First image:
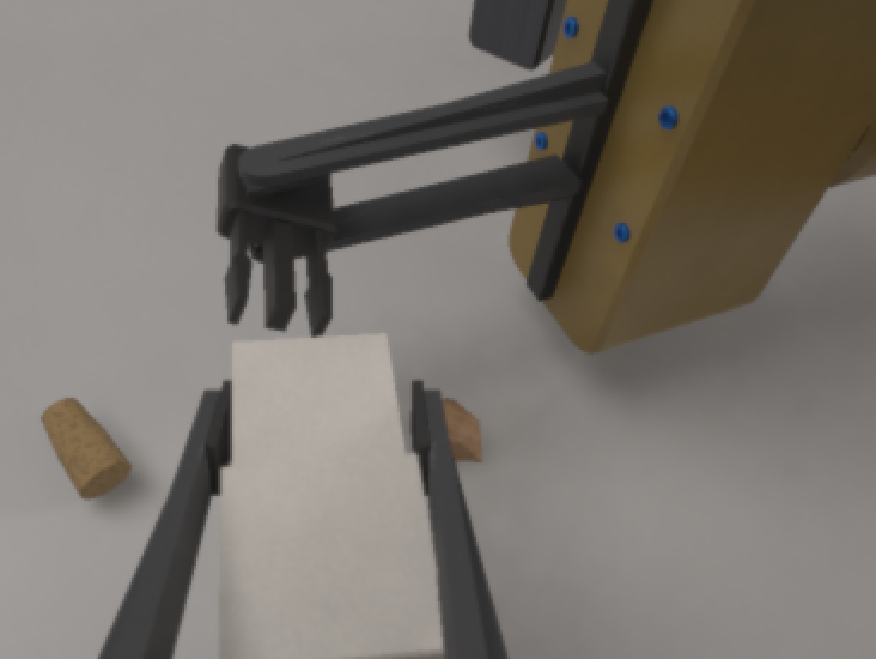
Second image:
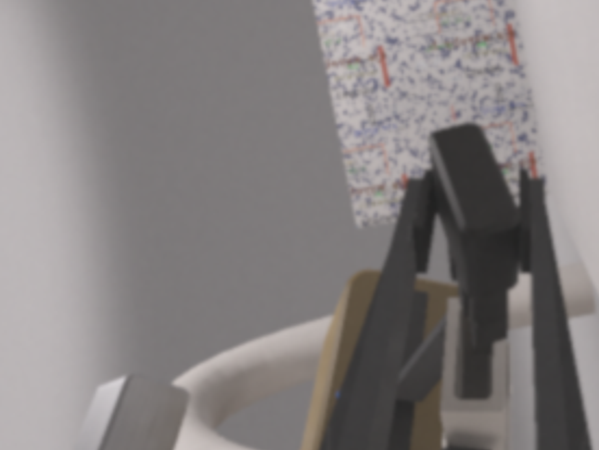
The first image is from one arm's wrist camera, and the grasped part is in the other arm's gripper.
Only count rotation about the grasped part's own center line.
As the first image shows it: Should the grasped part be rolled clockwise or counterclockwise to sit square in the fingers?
counterclockwise
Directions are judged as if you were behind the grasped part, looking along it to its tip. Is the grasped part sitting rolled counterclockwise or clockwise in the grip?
counterclockwise
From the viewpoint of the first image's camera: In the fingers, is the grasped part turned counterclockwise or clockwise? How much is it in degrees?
clockwise, 20 degrees
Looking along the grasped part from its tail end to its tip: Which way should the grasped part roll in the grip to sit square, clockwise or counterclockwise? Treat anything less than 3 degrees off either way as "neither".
clockwise
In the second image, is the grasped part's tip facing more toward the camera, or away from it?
away
